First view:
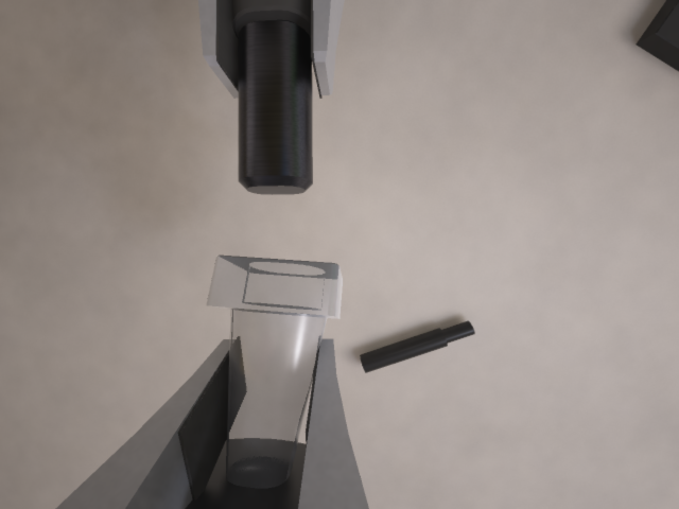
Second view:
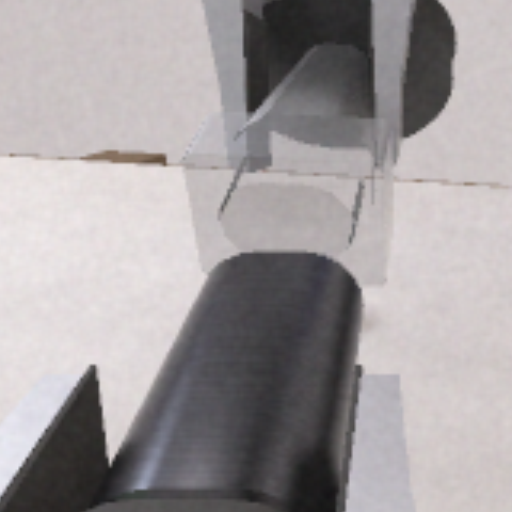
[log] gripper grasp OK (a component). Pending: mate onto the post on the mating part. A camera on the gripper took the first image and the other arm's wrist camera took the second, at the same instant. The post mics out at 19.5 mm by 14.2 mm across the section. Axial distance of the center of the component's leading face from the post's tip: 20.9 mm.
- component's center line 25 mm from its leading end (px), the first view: (273, 371)
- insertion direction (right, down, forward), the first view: [-0.01, -1.00, 0.03]
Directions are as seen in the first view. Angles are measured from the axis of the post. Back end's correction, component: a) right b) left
a
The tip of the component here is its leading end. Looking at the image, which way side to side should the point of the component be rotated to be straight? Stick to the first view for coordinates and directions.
Left
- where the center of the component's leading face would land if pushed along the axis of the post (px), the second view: (260, 296)
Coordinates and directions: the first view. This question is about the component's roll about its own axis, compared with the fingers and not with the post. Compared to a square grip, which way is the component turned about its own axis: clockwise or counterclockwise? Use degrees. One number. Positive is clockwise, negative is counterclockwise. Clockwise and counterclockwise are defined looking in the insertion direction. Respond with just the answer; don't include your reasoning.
-2
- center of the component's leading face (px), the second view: (286, 224)
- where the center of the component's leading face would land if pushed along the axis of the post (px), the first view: (287, 190)
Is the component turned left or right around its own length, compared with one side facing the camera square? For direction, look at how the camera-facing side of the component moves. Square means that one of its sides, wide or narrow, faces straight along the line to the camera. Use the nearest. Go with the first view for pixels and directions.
left
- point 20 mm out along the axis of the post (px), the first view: (276, 265)
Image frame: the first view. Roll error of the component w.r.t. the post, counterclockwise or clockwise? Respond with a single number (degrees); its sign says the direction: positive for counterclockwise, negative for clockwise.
1
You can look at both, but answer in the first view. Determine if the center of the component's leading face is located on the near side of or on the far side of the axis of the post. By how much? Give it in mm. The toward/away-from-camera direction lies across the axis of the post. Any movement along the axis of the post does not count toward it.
1 mm to the near side
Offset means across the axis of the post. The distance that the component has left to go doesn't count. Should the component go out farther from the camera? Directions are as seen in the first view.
Yes
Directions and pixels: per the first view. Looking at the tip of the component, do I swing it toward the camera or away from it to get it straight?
Toward
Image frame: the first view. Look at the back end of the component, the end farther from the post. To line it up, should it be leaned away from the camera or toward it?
Away
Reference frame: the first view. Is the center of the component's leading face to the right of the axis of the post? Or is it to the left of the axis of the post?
right
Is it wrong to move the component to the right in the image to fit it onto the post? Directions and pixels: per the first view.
Yes
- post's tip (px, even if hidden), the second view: (284, 297)
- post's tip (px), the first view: (276, 190)
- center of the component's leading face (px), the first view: (287, 269)
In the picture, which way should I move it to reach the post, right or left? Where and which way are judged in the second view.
right
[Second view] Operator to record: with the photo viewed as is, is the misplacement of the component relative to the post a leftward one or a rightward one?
Leftward
